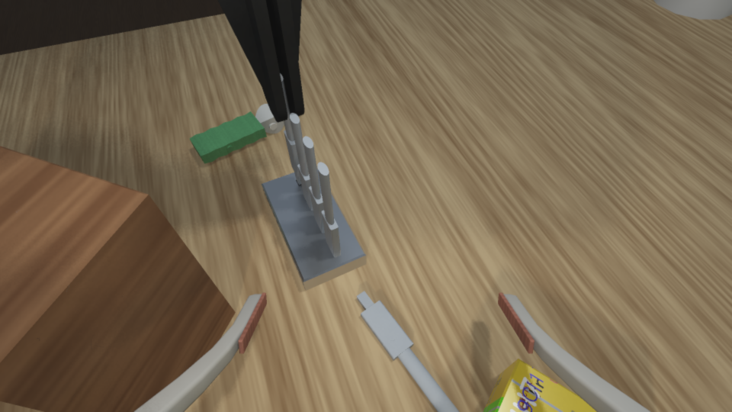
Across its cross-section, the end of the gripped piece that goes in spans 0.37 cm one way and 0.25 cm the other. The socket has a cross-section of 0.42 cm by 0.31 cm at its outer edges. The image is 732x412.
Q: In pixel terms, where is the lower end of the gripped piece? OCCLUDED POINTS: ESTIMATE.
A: (300, 181)
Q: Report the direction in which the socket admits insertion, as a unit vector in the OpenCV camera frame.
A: [0.00, 0.59, 0.81]
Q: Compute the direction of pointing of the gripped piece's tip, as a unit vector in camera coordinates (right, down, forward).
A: [0.00, 0.59, 0.80]
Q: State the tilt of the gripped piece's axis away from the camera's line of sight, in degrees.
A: 41
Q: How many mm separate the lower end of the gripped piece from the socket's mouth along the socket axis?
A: 2.3 mm
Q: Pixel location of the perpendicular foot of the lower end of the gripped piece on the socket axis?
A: (299, 178)
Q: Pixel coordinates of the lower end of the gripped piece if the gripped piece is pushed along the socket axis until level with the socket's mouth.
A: (300, 184)
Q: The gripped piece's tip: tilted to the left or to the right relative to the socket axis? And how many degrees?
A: 0°
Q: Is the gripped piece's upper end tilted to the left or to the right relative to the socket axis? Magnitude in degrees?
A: 0°
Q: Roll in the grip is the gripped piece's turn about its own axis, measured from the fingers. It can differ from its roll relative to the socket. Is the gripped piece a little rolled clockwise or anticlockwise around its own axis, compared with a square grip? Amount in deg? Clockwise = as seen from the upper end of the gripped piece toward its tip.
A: Hard to tell from this view: probably between 28° clockwise and 9° anticlockwise. A closer look or another angle would help.
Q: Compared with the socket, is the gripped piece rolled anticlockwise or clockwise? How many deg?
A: Hard to tell from this view: somewhere between 8° clockwise and 29° anticlockwise. A closer look or another angle would help.
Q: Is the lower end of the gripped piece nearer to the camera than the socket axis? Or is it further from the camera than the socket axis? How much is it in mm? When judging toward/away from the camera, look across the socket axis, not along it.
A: 1.3 mm nearer
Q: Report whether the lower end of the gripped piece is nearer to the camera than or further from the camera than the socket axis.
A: nearer
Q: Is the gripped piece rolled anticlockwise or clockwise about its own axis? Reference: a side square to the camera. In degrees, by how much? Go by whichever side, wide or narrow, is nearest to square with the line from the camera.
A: Unclear from this view: somewhere between 5° anticlockwise and 43° anticlockwise. I'd look again from closer, or from another side.
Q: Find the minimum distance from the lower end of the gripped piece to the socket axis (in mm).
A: 1.3
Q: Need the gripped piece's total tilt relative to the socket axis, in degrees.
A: 0
